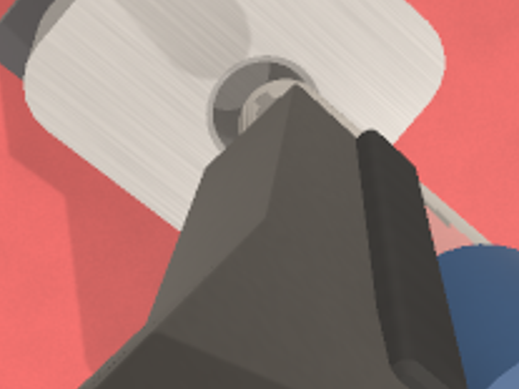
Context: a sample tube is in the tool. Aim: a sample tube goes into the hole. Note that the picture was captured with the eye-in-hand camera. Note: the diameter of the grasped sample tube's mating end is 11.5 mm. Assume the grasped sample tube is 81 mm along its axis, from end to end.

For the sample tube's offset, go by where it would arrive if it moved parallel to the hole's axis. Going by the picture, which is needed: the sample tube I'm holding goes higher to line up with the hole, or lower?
lower
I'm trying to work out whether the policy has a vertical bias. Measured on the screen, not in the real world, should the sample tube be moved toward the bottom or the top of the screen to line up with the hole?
Bottom
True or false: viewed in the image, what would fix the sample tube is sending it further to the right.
False
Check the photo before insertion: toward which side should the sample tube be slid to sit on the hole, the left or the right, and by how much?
The left, 0.7 mm
